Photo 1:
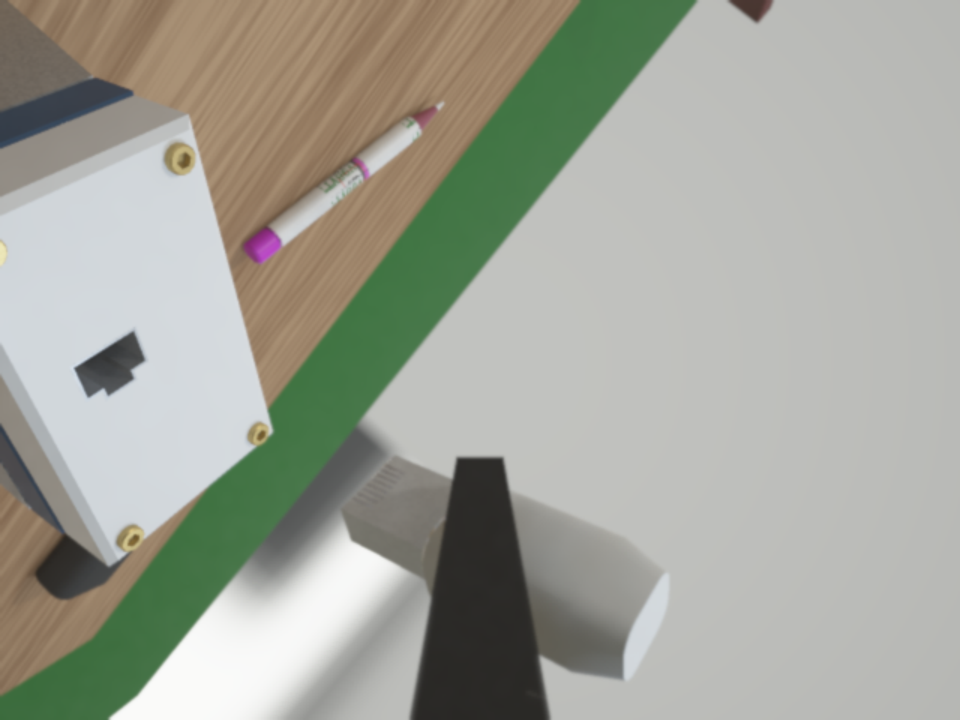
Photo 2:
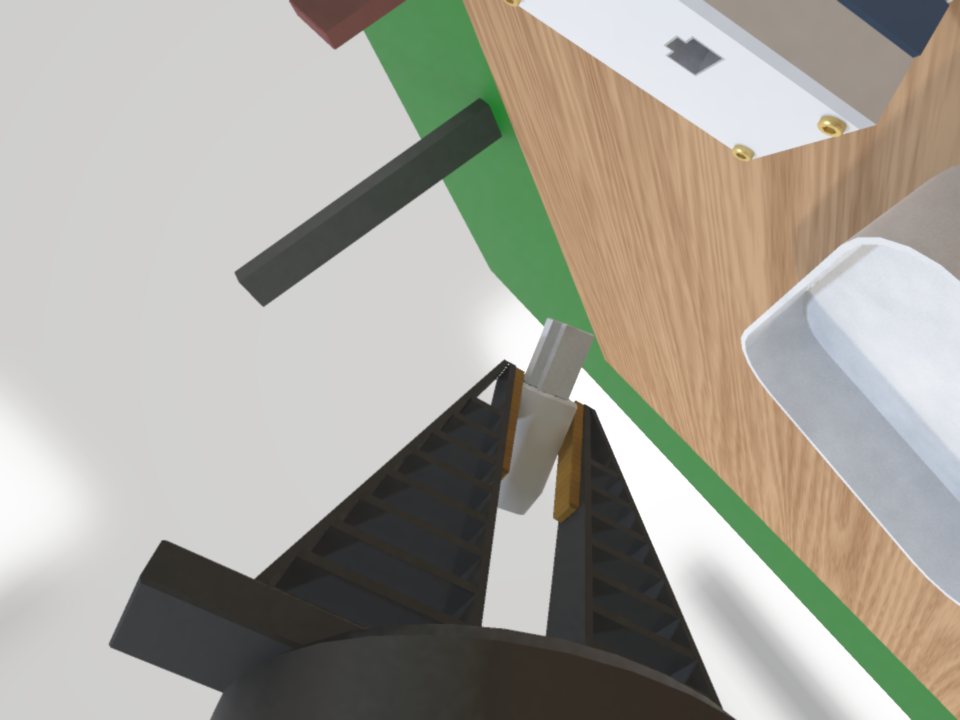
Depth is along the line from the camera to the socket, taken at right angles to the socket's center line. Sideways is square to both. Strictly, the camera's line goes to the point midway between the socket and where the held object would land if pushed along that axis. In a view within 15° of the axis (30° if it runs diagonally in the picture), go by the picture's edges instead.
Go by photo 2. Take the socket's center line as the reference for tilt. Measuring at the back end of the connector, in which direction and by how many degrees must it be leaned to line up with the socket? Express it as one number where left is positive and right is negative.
+7°
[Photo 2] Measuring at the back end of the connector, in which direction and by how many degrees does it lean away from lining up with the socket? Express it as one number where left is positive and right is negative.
-7°
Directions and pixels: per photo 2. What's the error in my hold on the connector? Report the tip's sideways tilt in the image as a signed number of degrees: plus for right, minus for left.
-7°
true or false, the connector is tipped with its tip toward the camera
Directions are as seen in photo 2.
true
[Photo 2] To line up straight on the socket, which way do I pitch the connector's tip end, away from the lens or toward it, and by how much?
Away from the lens, 3°
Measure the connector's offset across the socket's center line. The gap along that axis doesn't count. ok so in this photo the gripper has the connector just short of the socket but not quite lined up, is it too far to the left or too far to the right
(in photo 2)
too far to the right
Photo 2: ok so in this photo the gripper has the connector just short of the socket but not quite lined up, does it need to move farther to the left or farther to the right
farther to the left
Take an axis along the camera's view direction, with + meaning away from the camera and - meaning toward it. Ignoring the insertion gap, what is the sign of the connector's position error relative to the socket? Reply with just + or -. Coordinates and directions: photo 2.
+
